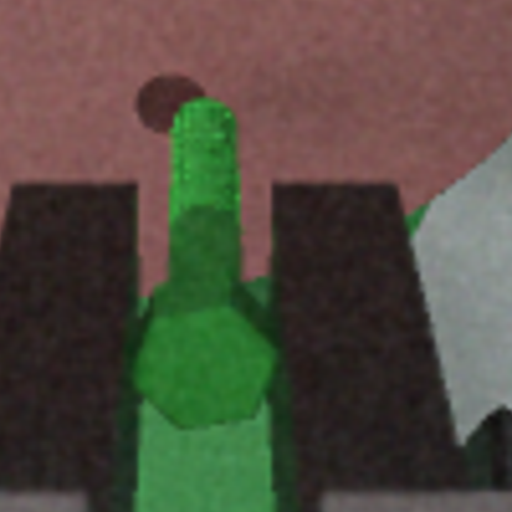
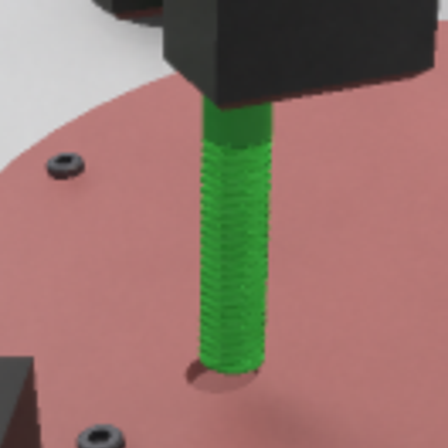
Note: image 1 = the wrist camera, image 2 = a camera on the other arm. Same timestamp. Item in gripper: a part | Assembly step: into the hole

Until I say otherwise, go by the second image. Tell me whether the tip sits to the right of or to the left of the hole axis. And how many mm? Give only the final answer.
Right, 1.0 mm
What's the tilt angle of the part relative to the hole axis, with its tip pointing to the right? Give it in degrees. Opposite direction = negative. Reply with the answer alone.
-8
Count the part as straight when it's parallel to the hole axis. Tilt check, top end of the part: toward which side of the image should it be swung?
Left
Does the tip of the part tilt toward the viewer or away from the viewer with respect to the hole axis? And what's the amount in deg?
Toward, 2 degrees
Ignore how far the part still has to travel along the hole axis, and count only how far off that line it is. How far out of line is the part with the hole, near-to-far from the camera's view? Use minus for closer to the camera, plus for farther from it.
-3.1 mm
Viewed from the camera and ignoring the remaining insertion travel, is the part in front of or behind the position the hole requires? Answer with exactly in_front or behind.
in_front
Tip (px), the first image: (205, 126)
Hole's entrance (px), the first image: (171, 105)
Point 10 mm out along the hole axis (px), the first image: (166, 163)
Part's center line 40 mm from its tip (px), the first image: (205, 358)
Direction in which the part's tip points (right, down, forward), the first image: [0.00, -0.48, 0.88]
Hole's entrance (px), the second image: (222, 371)
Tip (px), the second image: (231, 358)
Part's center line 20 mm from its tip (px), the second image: (236, 151)
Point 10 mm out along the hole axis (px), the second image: (208, 277)
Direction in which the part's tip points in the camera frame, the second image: [-0.06, 0.83, 0.56]
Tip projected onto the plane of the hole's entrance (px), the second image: (236, 388)
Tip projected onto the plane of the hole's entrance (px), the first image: (205, 107)
